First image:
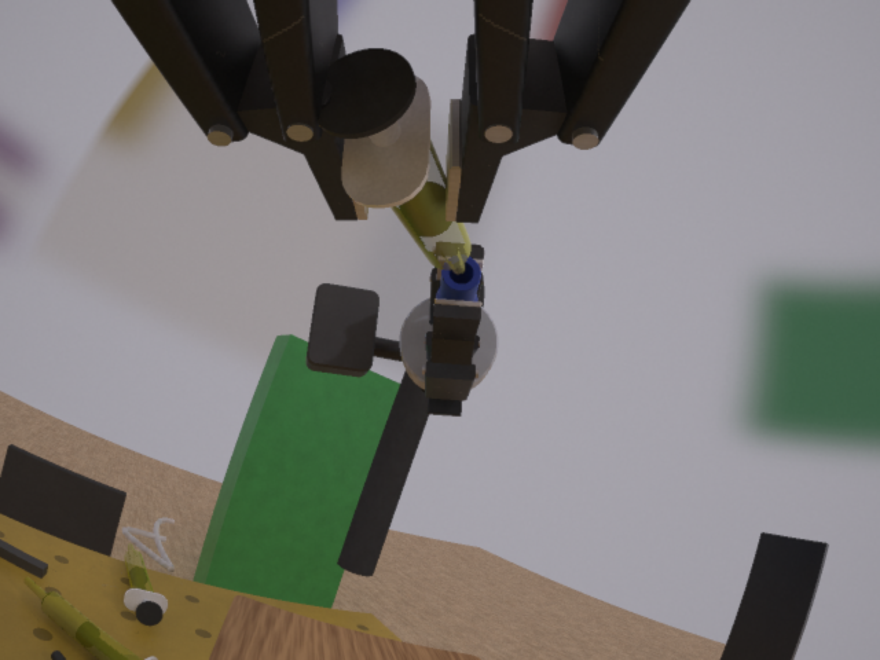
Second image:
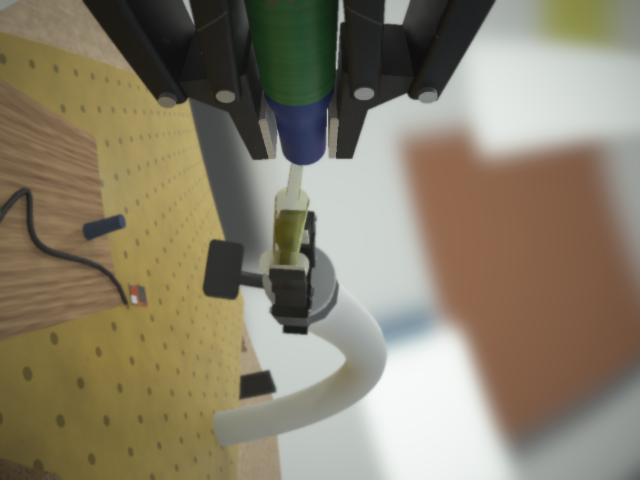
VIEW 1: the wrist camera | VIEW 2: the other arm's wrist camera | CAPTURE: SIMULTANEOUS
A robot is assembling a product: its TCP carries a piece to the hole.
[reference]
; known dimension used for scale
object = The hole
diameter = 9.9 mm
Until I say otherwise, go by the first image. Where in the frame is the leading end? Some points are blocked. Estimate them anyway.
(458, 267)

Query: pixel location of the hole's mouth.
(461, 272)

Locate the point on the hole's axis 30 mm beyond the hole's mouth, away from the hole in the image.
(467, 238)

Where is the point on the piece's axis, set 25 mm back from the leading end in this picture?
(447, 246)

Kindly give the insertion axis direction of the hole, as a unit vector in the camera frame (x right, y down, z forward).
[-0.03, 0.27, 0.96]

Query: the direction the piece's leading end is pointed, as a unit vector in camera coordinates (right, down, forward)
[0.18, 0.15, 0.97]

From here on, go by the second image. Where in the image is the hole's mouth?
(303, 146)

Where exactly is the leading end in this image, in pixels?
(296, 166)

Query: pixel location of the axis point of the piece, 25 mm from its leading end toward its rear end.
(292, 201)

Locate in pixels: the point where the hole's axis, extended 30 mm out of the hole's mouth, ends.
(306, 182)

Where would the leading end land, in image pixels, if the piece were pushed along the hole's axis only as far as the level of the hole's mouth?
(294, 150)

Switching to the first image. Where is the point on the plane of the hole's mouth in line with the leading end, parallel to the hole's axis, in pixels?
(456, 279)

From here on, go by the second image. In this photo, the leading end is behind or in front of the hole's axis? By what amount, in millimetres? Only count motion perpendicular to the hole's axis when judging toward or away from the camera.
1.3 mm in front

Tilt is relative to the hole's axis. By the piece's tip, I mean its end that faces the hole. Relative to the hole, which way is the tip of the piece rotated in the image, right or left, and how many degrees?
Right, 9 degrees

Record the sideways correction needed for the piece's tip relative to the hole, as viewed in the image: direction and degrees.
Left, 9°

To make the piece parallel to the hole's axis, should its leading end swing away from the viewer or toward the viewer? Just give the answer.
toward

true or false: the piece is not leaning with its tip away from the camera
false

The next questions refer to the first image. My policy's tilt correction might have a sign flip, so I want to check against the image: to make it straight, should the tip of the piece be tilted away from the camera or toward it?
The tip should be tilted toward the camera.

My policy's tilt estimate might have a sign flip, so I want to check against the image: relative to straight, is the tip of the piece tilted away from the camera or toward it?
The tip is tilted away from the camera.
